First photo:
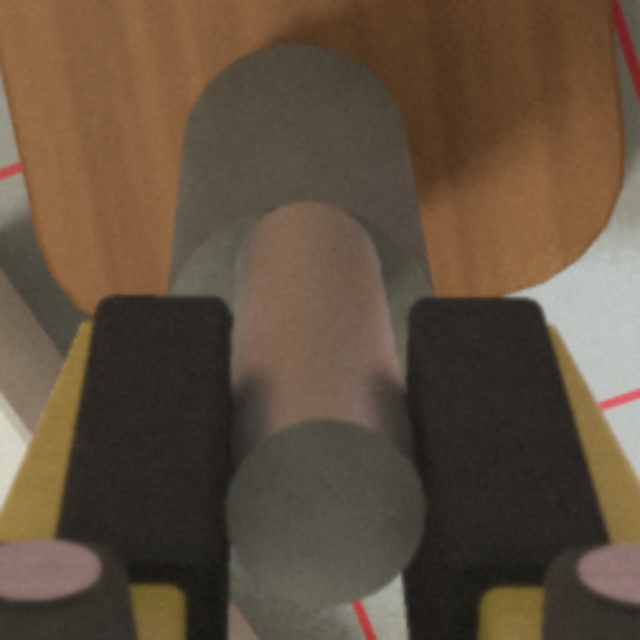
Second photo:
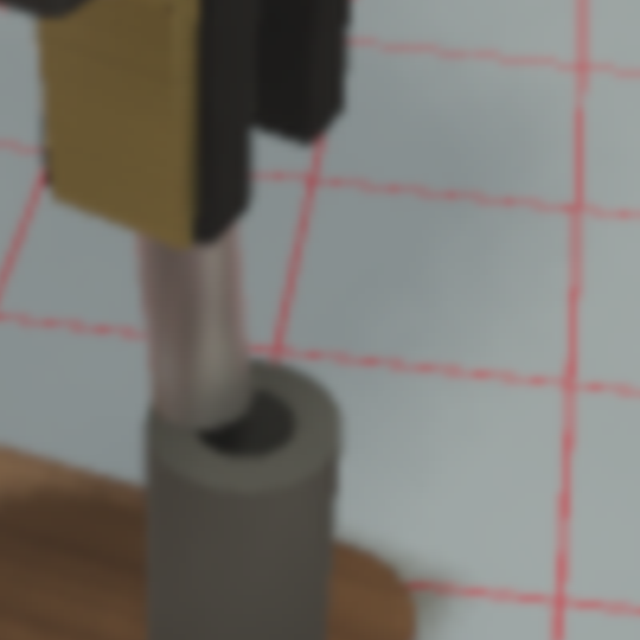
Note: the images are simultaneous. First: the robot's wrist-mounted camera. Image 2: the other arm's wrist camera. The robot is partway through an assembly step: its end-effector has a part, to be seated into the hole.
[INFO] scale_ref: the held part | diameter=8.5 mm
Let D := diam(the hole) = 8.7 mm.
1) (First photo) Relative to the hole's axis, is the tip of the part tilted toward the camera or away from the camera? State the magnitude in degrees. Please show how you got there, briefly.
If it were straight, the part would be seen about 20° from end-on
It's seen about 15° from end-on
Its back end leans 20 - 15 = 5° toward the camera, so its tip points away from the camera
Answer: Away, 5°
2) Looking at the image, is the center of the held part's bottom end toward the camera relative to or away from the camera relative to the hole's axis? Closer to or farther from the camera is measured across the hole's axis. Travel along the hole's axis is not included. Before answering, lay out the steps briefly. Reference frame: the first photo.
The first photo: tip at [307, 272], hole at [301, 337]
The second photo: tip at [202, 396], hole at [244, 422]
Let g be the gap along the axis, d the offset away from the first photo's camera, and s the offset to the right in the first photo
s ≈ 0.5 mm
In the first photo it looks -3.7 mm out along the axis: 0.37 g + 0.93 d = -3.7
In the second photo it looks 2.0 mm out along the axis: 0.74 g - 0.29 d + 0.61 s = 2.0
Solving: g = 0.6 mm, d = -4.2 mm
Answer: Toward
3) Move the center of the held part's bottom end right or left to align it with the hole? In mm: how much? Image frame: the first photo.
Left, 0.5 mm
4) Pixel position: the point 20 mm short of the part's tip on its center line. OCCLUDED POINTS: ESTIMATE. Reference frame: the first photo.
[314, 372]
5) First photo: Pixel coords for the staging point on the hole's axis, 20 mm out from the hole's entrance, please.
[306, 481]
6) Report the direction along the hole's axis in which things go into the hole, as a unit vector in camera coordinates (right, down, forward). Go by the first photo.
[0.01, -0.42, 0.91]
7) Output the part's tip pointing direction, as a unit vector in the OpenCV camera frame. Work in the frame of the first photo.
[0.01, -0.33, 0.94]
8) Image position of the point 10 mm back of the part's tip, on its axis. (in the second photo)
[193, 301]
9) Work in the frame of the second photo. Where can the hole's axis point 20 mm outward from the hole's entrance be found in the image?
[251, 231]
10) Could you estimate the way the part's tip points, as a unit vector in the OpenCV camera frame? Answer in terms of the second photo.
[0.07, 0.84, 0.54]
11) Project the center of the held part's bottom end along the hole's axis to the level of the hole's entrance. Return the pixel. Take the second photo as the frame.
[202, 402]
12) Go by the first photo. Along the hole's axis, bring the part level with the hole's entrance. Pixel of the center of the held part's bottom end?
[307, 269]
